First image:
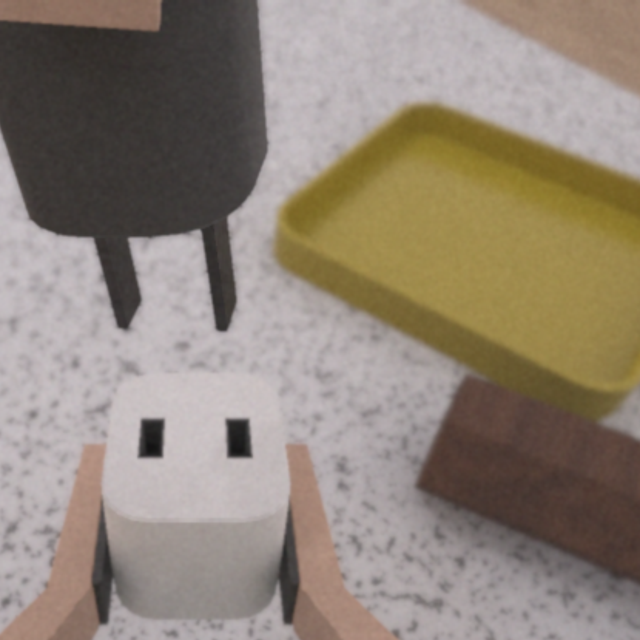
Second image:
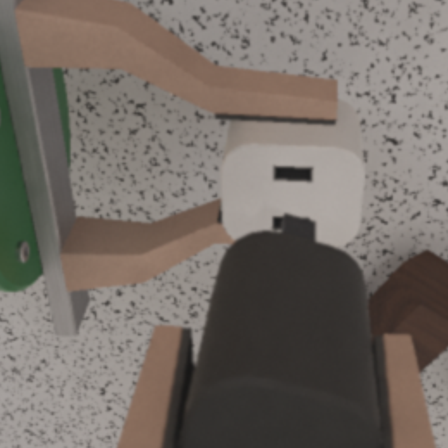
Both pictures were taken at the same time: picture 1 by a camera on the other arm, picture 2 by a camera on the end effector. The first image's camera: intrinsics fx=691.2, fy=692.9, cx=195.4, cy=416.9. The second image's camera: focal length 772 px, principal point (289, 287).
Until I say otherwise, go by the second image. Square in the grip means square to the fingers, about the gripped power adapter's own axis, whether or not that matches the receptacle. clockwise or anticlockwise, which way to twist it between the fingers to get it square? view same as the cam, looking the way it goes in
anticlockwise
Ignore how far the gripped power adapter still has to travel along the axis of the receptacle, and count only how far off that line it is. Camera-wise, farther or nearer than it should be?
Nearer
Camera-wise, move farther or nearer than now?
Farther
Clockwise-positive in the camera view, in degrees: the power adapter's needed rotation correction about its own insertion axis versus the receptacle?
-14°
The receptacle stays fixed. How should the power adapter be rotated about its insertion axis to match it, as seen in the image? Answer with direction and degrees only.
counterclockwise 14 degrees
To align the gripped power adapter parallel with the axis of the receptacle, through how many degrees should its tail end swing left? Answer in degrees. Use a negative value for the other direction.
-1
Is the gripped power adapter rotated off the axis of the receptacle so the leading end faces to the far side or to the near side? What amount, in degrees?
far side, 8 degrees
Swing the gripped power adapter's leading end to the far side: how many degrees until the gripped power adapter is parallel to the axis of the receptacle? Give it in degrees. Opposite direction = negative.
-8
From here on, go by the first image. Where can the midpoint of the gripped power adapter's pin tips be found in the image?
(178, 317)
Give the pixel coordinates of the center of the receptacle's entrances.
(195, 437)
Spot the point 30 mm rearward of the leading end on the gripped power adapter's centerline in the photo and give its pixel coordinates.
(129, 61)
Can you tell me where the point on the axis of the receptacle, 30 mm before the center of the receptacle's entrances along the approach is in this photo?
(194, 252)
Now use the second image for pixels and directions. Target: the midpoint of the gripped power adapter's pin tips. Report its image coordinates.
(290, 247)
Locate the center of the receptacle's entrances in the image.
(291, 199)
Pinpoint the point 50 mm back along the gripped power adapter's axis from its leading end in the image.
(279, 414)
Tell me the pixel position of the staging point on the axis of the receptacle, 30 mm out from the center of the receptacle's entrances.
(288, 285)
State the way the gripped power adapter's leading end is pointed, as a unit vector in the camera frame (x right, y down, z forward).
[0.03, -0.51, 0.86]
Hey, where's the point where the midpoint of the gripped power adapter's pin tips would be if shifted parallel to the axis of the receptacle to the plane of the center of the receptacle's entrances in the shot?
(292, 191)
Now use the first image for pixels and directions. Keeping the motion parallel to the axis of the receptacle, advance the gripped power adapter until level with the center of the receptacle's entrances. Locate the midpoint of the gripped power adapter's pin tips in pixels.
(180, 437)
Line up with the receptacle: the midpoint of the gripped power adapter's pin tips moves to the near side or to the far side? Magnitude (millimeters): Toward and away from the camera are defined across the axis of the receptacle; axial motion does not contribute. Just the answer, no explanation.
near side, 0.1 mm
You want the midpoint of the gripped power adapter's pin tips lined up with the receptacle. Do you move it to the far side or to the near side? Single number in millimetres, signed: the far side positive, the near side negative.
-0.1
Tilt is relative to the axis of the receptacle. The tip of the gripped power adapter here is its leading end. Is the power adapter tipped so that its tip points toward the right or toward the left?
Its tip points toward the right.
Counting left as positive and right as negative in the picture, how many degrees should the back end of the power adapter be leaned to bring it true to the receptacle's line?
-8°
